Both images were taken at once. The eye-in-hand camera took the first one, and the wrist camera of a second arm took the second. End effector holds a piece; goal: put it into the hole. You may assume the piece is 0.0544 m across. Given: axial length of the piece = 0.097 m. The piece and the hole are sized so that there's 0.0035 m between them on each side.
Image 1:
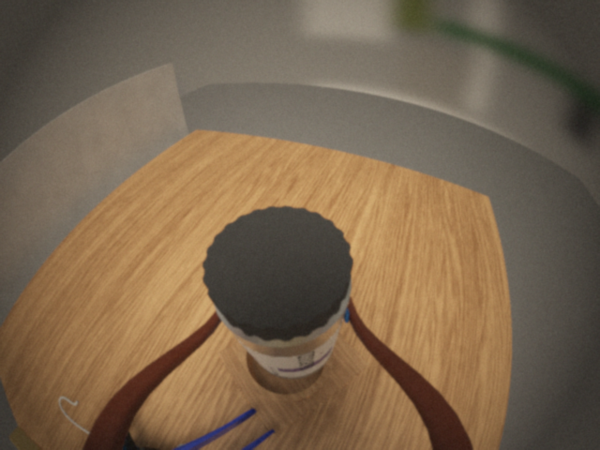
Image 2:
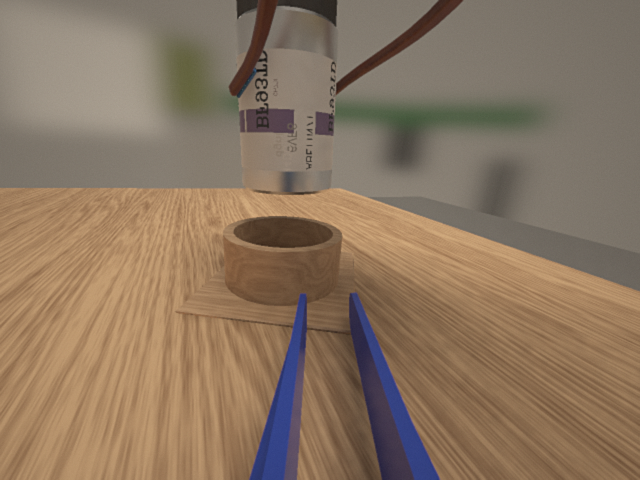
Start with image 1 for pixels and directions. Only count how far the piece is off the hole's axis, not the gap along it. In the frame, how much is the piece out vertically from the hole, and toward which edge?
5.4 mm, toward the top edge

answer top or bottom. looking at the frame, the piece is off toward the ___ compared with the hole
top

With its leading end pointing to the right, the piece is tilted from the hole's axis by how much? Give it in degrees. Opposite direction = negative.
1

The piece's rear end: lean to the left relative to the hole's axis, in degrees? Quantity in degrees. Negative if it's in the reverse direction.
1

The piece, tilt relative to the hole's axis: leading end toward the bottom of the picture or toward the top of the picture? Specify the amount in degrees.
Down, 1°

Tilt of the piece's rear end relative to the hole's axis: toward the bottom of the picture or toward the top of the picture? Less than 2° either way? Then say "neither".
neither
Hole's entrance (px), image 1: (285, 356)
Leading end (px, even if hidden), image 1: (292, 341)
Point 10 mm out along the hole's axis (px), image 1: (284, 353)
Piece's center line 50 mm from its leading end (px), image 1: (286, 312)
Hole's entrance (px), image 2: (284, 230)
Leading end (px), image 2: (287, 187)
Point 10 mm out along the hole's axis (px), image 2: (284, 215)
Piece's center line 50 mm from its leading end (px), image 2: (287, 100)
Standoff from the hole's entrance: 25.5 mm
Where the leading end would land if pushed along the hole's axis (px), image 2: (286, 226)
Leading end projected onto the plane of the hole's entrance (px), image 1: (294, 349)

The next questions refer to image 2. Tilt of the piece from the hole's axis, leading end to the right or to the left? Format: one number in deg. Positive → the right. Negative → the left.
2
